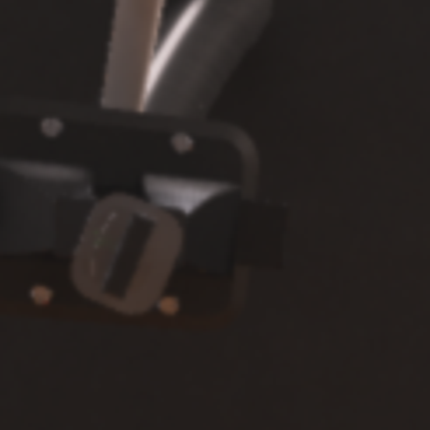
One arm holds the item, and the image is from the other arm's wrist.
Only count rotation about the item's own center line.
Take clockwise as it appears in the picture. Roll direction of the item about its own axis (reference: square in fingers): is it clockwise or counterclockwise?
Clockwise
